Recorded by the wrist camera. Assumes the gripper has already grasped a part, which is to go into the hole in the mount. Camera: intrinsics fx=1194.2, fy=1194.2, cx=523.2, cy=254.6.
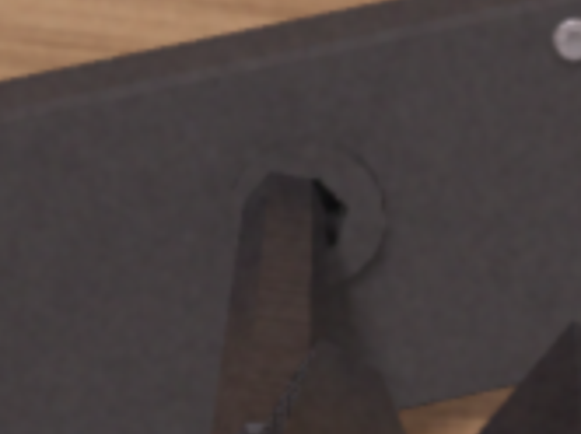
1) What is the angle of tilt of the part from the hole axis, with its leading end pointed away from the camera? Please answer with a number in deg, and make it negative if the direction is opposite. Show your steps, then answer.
If it were straight, the part would be seen about 22° from end-on
It's seen about 23° from end-on
Its rear end leans 23 - 22 = 1° farther from the camera, so its leading end points closer to the camera
=> -1

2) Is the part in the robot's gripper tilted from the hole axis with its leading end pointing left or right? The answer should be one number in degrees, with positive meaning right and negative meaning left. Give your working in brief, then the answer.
Leading end at [285, 206]
30 mm back along its center line: [278, 323]
If it were straight, that would be at [264, 319]
The difference has a component of 13.8 px right
At about 10.27 px/mm, that's 13.8 / 10.27 = 1.3 mm
Its rear end leans asin(1.3 / 30) = 2° that way, so its leading end points left
=> -2

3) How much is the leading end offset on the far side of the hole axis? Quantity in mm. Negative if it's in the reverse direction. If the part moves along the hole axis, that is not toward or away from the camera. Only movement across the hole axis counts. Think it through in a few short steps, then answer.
Leading end at [285, 206], hole at [307, 218]
Gap along the axis ≈ 3.1 mm
Pushed straight in, it lands at [286, 196]
Its miss has a component of 18.2 px closer to the camera
Scale that way ≈ 7.41 px/mm
Offset = 18.2 / 7.41 = 2.5 mm
=> -2.5

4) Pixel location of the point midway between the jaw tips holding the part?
[301, 416]

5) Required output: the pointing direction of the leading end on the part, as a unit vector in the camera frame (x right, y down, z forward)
[-0.15, -0.43, 0.89]

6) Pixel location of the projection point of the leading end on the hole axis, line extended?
[305, 228]
